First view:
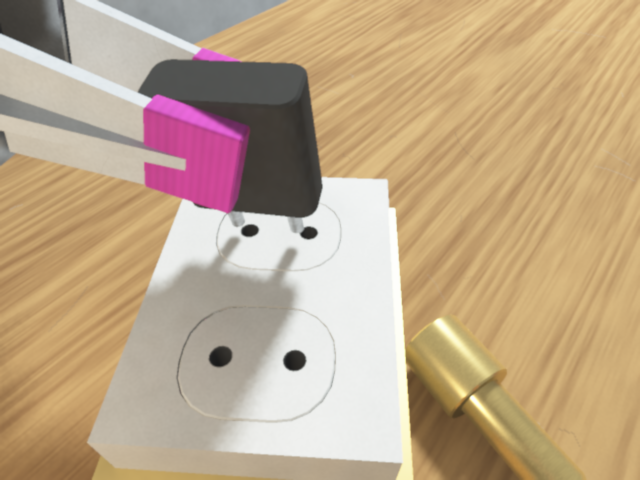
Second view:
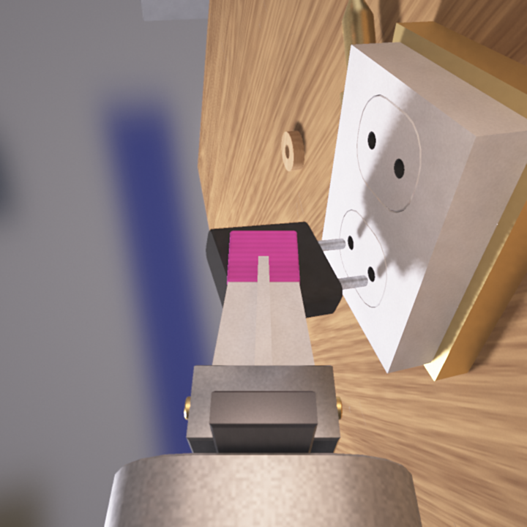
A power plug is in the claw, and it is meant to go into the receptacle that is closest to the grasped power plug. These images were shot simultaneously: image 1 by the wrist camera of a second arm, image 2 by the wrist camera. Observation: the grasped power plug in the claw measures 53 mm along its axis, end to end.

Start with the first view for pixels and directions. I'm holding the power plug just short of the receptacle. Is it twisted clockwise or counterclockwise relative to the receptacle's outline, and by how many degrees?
Clockwise, 8 degrees.

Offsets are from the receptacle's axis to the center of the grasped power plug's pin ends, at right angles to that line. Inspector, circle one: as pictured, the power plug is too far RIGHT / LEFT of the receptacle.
Left

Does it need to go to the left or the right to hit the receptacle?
right

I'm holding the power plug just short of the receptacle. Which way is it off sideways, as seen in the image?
Left.

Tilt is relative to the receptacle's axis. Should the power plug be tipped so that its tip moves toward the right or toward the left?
Its tip should move toward the left.

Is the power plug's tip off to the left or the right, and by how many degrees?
The right, 6°

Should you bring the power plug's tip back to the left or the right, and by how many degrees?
The left, 6°

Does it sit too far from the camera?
No.

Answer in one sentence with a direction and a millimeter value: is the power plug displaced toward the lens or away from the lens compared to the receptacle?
It is displaced 1.0 mm toward the lens.

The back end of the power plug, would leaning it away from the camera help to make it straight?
Yes

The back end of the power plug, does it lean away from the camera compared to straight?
No
